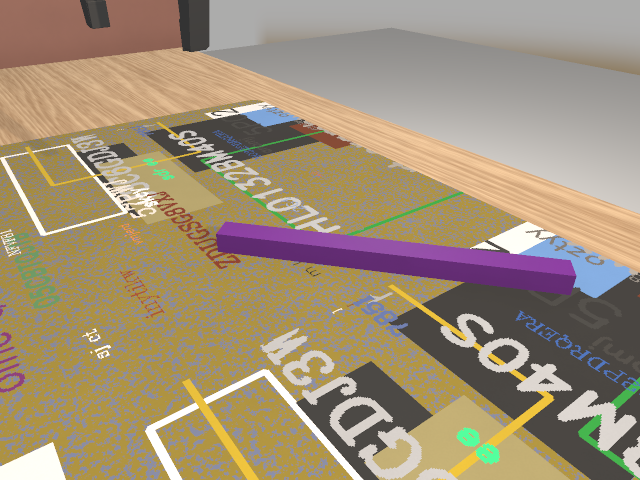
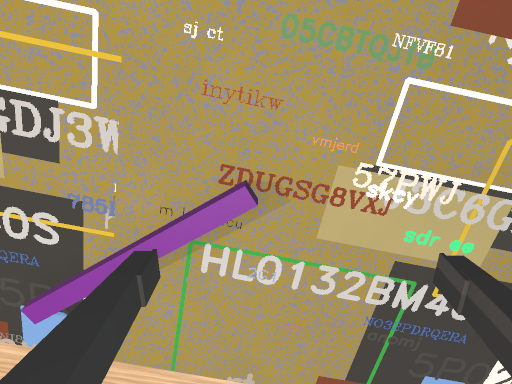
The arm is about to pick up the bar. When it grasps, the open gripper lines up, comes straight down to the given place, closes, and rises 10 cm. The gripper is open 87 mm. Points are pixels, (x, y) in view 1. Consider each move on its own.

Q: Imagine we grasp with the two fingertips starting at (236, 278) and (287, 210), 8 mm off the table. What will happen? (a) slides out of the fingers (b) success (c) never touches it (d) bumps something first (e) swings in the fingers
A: b

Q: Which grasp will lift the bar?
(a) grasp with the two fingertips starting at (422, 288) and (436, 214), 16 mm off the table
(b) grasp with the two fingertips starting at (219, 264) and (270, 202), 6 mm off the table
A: (b)

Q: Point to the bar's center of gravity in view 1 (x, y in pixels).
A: (386, 255)
